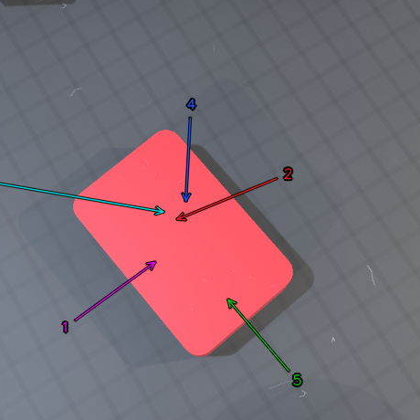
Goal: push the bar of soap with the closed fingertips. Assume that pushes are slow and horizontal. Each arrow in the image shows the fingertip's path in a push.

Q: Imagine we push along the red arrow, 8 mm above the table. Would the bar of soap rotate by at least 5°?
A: Yes

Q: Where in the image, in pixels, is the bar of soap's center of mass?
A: (183, 243)

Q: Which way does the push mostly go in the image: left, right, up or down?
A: left

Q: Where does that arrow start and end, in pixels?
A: From (276, 178) to (177, 219)
